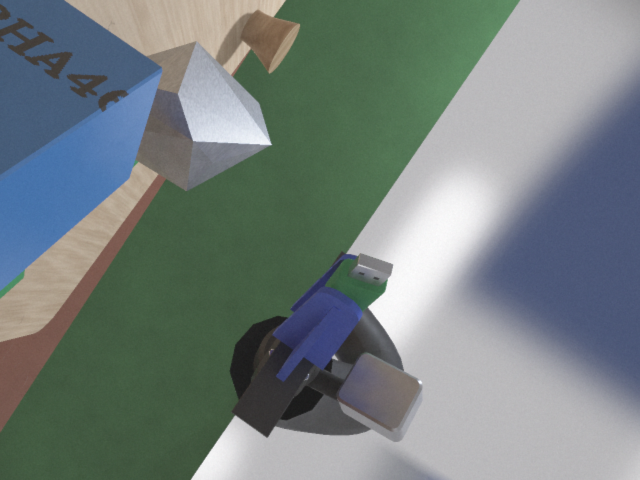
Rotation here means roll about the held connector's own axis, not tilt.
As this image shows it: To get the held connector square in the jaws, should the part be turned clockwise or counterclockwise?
Clockwise
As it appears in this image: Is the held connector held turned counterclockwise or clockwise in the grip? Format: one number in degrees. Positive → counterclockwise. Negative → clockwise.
18
